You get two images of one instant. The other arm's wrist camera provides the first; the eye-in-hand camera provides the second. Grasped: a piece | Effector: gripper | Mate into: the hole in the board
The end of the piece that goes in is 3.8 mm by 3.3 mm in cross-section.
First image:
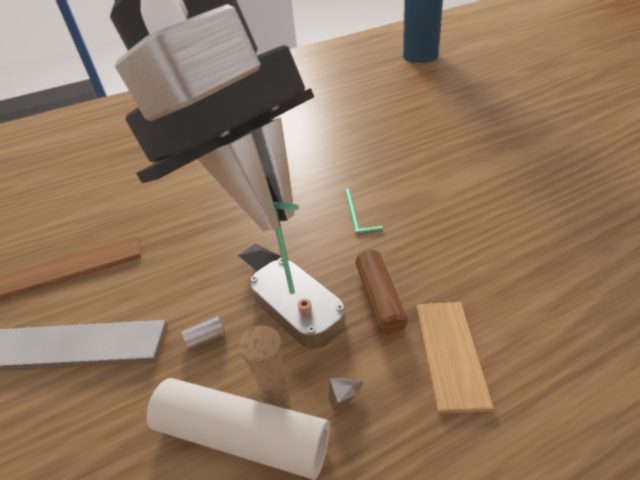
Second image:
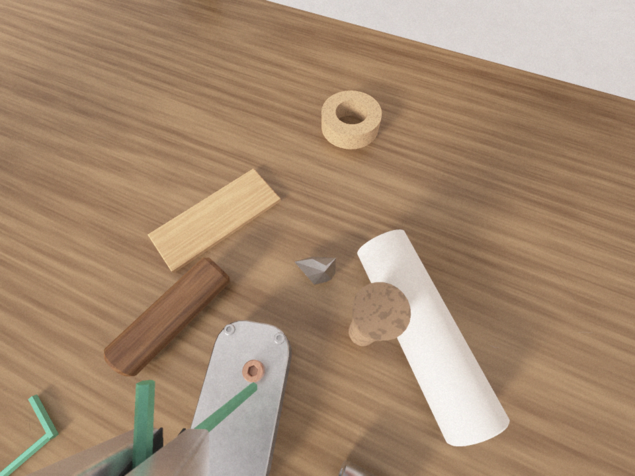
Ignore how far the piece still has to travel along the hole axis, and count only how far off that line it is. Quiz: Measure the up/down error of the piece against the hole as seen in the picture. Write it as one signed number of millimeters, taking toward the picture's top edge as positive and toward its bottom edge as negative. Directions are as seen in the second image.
-6 mm

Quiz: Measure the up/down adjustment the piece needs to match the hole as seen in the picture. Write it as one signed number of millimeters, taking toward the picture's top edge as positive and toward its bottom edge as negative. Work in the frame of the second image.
+6 mm

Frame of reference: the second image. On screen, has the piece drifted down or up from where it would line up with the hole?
Down

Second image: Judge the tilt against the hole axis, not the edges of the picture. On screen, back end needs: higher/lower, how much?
Higher, 17°

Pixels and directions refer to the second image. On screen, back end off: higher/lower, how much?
Lower, 17°

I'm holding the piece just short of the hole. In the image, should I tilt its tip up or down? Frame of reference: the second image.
Down

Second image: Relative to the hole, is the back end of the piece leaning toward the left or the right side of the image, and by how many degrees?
Toward the left side, 12 degrees

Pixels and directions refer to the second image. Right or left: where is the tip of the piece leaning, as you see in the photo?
right

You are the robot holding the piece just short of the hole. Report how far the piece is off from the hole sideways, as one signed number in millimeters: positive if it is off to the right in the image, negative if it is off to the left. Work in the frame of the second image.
+3 mm
